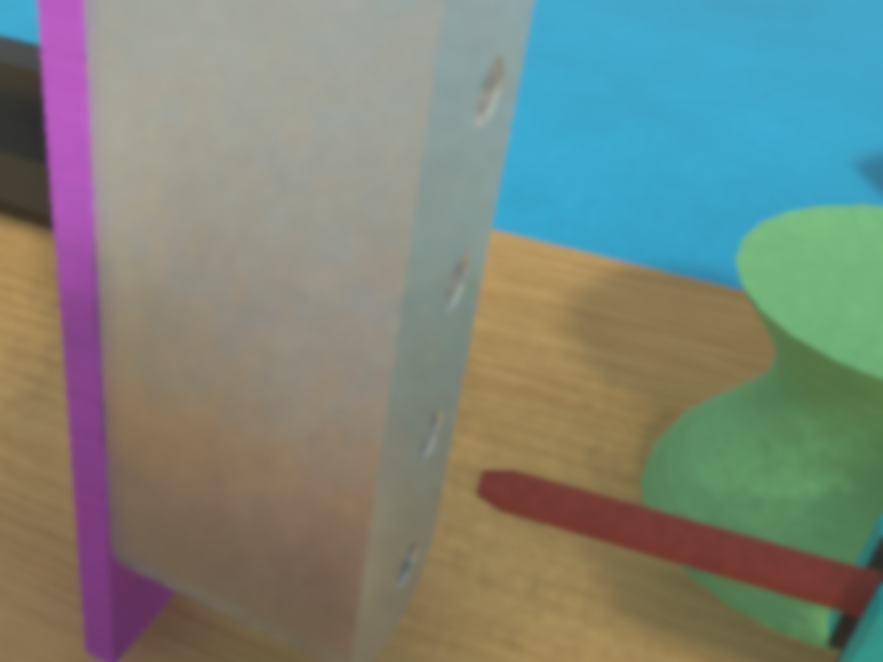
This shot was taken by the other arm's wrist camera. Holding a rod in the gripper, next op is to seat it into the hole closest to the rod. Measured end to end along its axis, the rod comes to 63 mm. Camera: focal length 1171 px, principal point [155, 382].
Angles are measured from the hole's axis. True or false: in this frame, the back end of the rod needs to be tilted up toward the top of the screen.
False
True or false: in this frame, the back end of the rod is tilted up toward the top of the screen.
True
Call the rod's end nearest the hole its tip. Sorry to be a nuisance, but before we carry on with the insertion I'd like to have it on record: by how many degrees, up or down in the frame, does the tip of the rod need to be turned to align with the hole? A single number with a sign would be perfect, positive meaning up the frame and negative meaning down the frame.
+5°
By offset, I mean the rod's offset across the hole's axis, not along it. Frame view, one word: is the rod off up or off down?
down
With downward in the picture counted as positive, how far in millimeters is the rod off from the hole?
+3.3 mm
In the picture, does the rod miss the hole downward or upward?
It misses downward in the picture.
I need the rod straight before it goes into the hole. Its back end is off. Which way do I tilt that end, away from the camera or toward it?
Toward the camera.
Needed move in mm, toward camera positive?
2.5 mm
